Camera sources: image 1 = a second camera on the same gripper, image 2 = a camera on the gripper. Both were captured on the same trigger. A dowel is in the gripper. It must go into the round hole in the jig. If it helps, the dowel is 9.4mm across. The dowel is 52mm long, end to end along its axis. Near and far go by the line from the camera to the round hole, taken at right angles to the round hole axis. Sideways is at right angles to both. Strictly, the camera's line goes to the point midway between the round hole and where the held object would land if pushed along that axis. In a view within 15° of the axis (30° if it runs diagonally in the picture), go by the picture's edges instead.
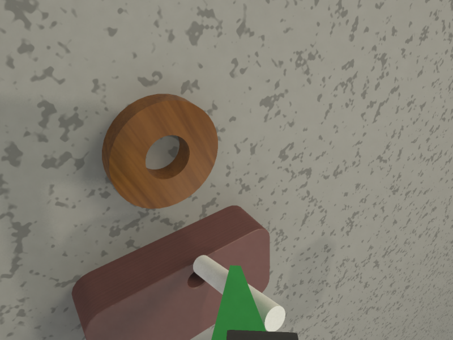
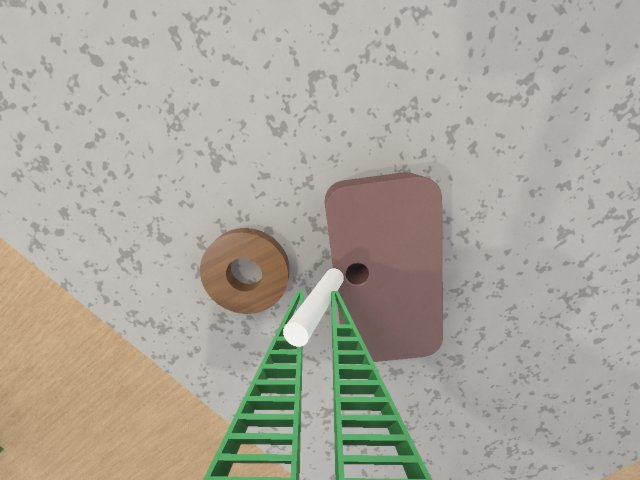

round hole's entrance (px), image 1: [198, 278]
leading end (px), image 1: [201, 264]
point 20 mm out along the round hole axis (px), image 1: [220, 307]
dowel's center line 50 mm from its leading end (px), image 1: [270, 315]
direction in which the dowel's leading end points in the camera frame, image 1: [-0.54, -0.13, 0.83]
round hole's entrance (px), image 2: [357, 274]
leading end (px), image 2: [334, 277]
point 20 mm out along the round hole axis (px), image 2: [363, 292]
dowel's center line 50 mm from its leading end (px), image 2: [298, 331]
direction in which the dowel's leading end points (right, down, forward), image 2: [0.32, -0.27, 0.91]
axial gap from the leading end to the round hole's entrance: 3 mm
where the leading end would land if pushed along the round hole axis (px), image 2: [334, 274]
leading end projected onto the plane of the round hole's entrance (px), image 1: [198, 260]

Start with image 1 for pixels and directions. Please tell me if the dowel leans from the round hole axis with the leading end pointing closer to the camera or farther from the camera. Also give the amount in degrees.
farther, 16°

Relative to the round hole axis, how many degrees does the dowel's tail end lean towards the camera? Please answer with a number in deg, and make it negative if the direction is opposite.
+16

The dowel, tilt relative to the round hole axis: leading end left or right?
left

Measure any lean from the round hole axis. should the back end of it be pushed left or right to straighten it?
left

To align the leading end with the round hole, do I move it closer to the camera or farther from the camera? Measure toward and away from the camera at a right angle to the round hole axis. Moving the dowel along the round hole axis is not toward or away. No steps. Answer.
farther

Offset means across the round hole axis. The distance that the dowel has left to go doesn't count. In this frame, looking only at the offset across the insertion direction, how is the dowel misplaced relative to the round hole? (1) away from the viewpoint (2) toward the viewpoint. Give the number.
2

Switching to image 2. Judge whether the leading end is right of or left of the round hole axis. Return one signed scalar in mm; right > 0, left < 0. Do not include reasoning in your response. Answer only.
-12
